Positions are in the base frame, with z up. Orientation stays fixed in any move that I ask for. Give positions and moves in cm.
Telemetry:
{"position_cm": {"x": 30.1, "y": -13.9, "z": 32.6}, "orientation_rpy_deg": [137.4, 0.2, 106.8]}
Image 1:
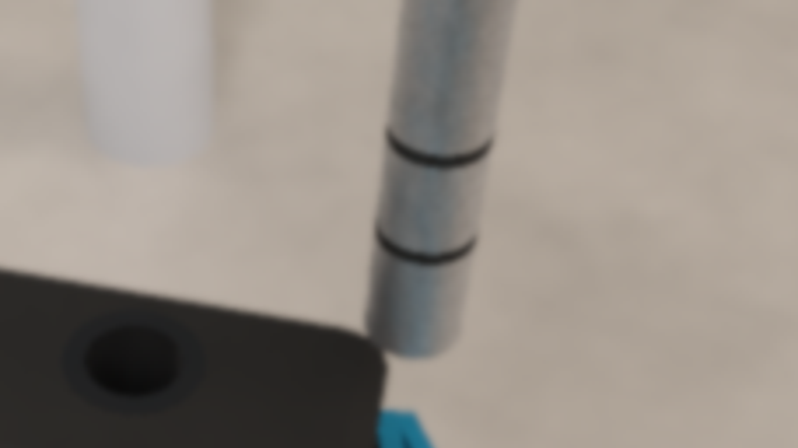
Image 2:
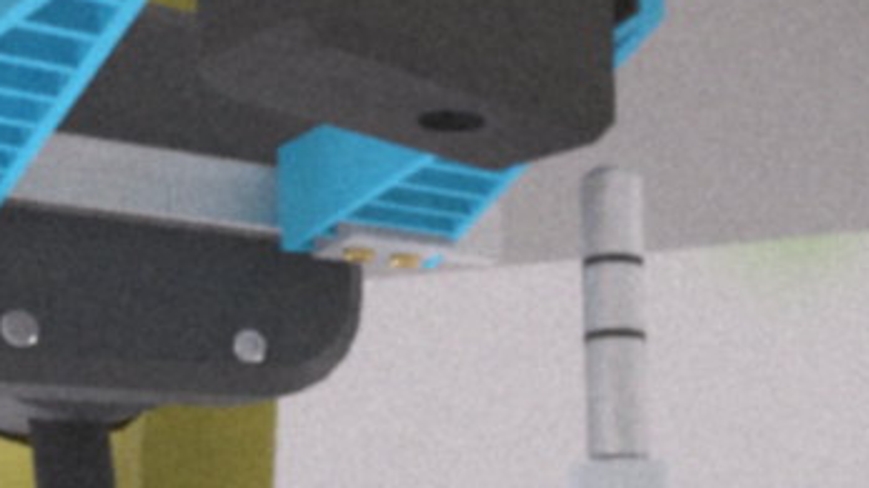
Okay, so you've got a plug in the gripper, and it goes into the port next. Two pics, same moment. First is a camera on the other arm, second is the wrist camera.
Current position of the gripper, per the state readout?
{"x": 30.1, "y": -13.9, "z": 32.6}
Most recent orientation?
[137.4, 0.2, 106.8]
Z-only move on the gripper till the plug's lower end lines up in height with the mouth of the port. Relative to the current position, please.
{"x": 0.0, "y": 0.0, "z": -0.2}
